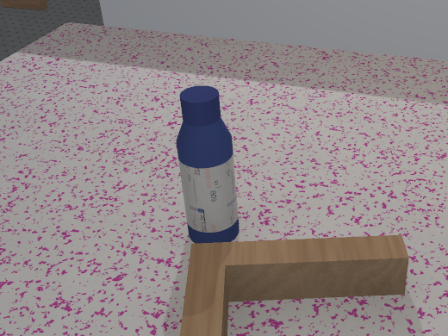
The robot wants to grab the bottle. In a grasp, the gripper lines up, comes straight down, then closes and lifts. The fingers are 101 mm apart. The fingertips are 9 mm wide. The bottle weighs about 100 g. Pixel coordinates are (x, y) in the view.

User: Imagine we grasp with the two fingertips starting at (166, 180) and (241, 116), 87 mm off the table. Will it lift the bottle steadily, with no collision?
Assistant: Yes.
